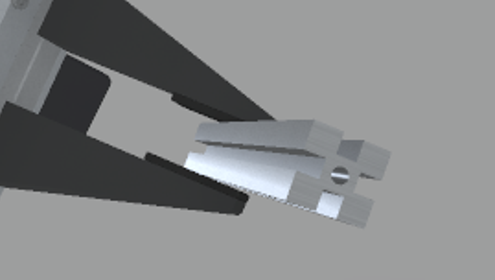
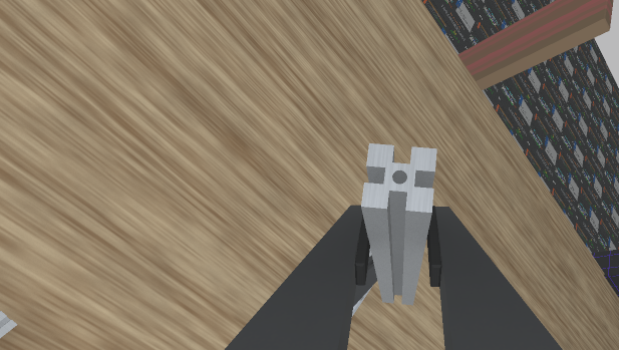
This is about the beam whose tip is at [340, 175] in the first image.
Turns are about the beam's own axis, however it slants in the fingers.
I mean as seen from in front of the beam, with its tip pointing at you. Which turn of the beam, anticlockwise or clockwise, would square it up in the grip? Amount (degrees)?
clockwise, 4°

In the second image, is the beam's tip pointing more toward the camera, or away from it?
away
